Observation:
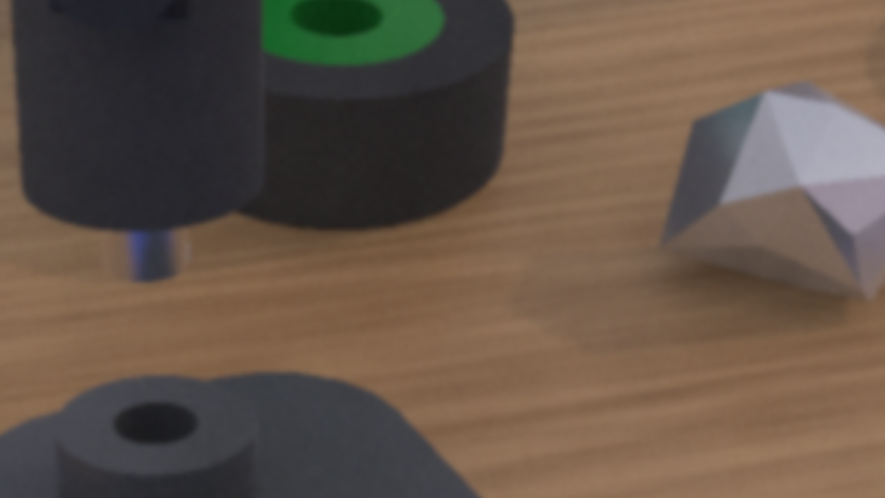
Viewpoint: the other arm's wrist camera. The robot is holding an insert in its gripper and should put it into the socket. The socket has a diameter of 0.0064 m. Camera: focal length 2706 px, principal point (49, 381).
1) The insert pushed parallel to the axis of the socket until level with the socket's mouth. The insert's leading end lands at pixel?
(151, 428)
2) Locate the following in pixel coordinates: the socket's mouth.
(155, 423)
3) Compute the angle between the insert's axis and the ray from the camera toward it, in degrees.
64 deg
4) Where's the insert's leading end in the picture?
(145, 264)
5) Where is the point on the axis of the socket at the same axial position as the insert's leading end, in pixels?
(150, 259)
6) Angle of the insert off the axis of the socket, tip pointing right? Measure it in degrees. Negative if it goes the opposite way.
0
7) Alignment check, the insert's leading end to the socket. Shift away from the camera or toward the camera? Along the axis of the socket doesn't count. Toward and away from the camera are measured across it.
Away
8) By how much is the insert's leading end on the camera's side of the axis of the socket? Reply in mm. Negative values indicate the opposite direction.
+0.8
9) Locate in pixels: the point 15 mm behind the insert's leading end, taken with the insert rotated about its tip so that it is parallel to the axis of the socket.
(138, 69)
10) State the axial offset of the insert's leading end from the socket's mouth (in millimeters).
13.5 mm
